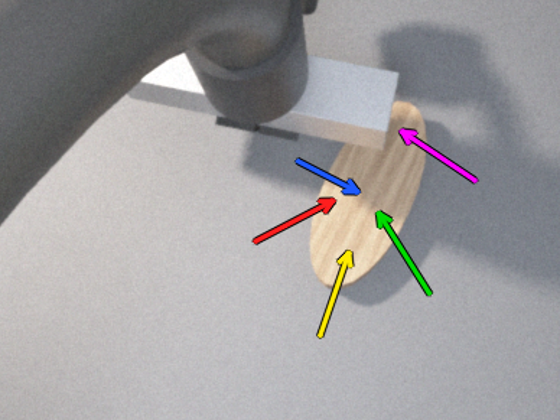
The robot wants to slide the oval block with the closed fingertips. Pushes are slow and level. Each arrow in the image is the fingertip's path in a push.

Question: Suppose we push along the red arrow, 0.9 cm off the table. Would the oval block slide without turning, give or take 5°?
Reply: Yes.
